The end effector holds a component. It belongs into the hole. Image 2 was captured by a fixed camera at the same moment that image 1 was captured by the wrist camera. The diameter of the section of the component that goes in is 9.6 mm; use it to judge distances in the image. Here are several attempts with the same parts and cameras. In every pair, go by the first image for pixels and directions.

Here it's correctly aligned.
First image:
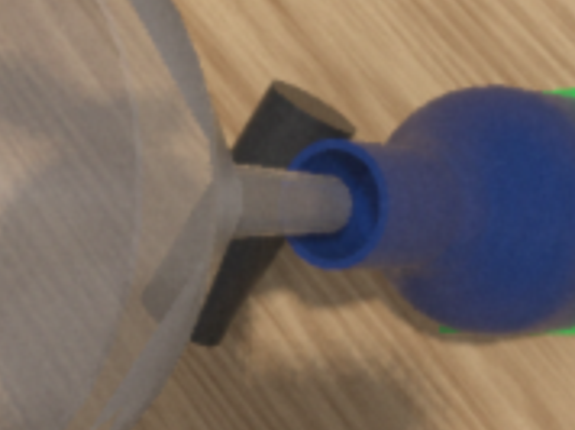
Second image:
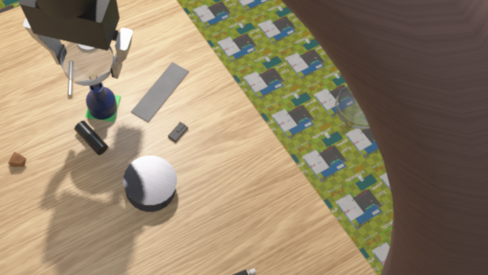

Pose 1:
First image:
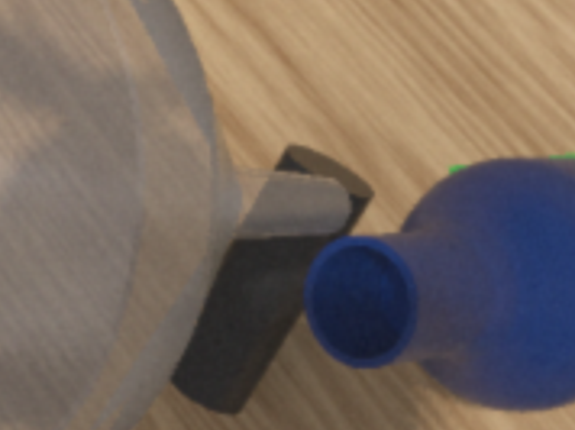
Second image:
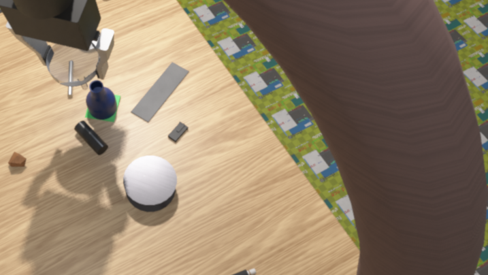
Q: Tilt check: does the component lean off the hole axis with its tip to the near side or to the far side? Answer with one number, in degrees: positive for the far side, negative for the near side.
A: 0
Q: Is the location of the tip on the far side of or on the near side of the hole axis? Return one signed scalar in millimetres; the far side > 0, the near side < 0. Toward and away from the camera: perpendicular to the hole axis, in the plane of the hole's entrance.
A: 4
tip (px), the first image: [326, 205]
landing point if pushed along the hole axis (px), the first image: [327, 205]

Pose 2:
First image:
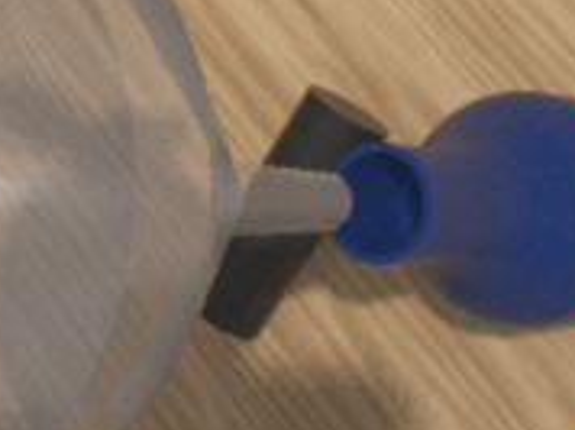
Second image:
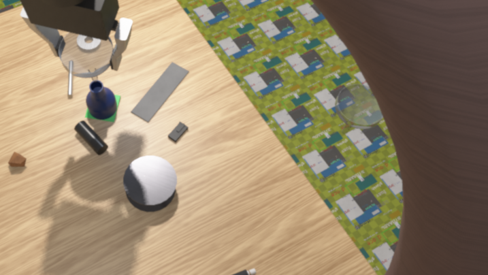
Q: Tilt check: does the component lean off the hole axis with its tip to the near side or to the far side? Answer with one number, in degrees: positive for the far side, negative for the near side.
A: 0
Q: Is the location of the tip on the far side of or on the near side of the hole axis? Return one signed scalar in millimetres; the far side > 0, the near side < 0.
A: -2
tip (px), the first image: [327, 202]
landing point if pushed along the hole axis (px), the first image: [391, 204]

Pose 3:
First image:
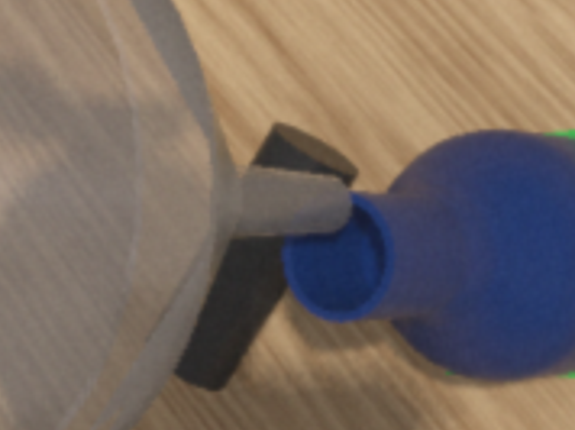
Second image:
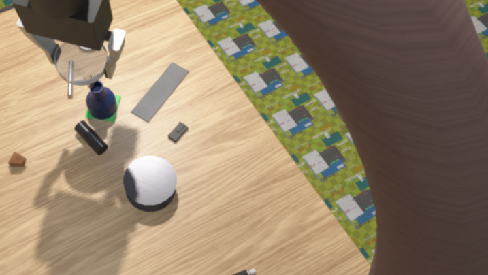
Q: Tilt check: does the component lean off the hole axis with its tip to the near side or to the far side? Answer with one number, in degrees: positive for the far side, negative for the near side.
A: 0
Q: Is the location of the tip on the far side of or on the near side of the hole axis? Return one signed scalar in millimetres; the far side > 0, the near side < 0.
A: 1
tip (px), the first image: [327, 204]
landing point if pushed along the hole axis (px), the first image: [329, 204]

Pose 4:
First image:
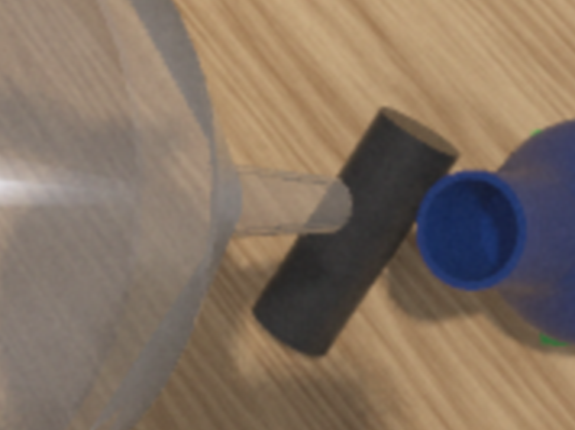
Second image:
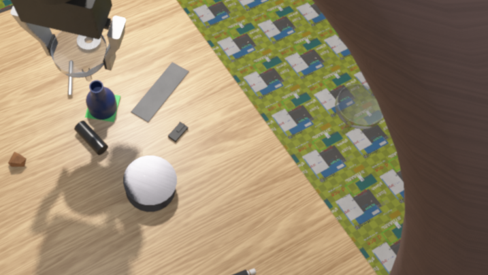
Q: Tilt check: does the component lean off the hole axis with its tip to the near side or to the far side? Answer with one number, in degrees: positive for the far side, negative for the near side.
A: 0
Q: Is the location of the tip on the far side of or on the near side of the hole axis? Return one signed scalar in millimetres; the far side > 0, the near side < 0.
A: 5
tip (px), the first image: [327, 204]
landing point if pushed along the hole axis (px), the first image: [438, 208]

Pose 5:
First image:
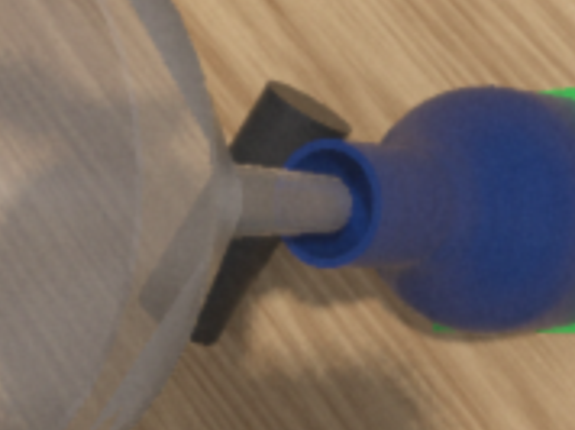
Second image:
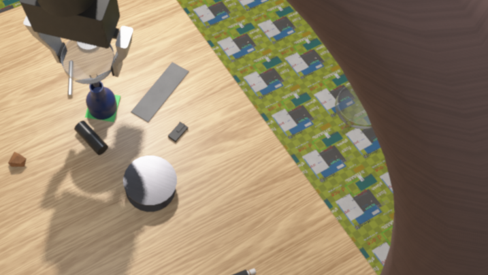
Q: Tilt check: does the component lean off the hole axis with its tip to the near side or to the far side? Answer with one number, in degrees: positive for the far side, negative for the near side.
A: 0
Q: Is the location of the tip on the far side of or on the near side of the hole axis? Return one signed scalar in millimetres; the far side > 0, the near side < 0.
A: -2
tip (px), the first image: [327, 203]
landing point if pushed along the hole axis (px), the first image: [336, 204]
